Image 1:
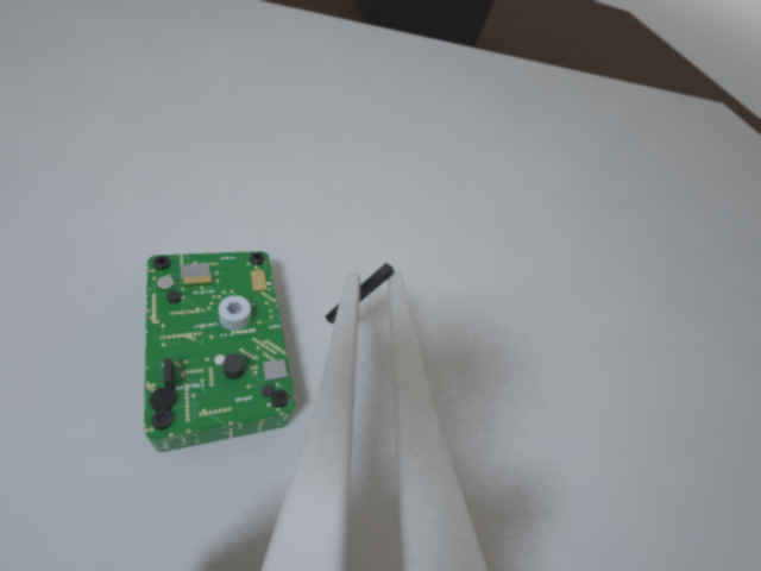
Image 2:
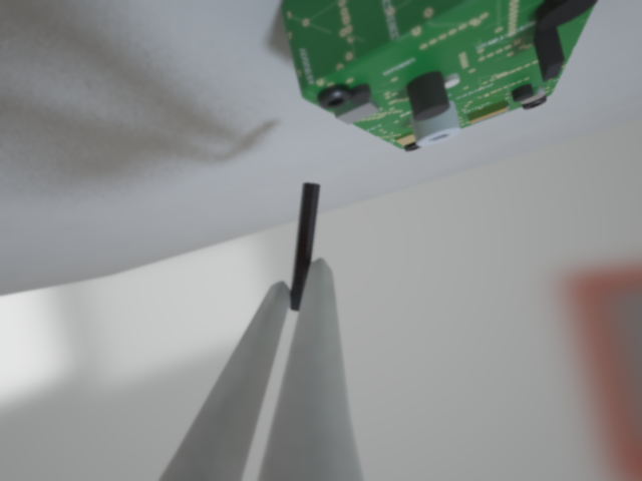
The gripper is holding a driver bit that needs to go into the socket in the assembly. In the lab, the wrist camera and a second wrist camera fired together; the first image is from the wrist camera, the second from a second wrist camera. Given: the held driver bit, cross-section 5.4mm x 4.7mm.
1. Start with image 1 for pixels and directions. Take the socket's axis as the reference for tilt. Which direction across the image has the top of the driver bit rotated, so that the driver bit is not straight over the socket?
Right
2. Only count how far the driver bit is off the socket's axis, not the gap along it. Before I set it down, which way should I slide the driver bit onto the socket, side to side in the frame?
Left
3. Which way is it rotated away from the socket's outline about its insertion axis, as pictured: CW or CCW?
CW
